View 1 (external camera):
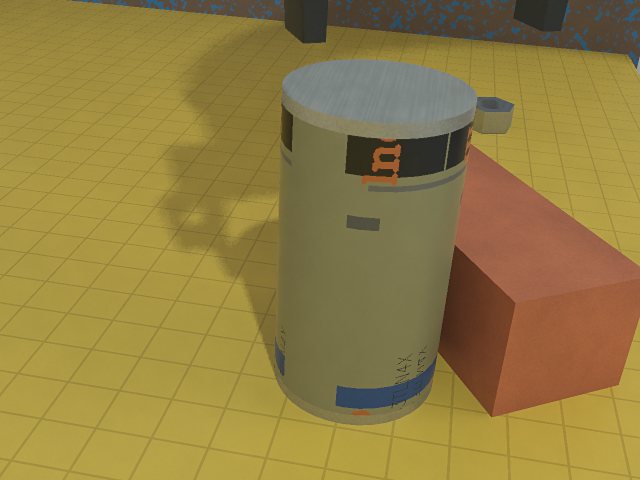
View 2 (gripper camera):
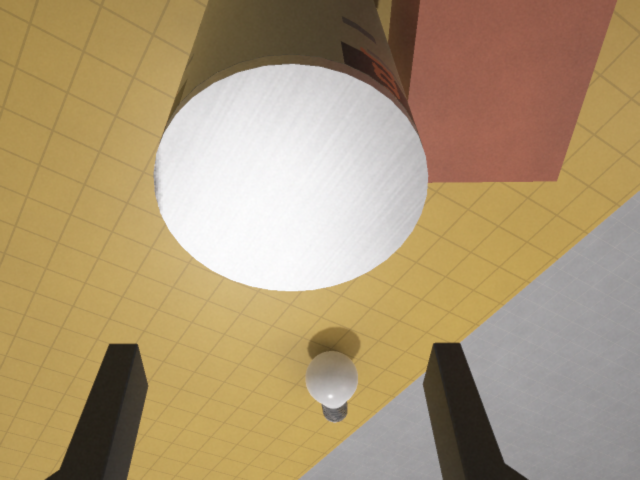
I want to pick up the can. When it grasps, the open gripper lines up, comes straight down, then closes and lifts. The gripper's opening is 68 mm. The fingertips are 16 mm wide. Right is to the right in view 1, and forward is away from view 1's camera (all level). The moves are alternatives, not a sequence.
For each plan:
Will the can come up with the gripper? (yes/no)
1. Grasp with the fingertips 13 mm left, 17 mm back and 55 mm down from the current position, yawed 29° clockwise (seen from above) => no
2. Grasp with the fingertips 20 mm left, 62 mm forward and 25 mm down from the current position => no
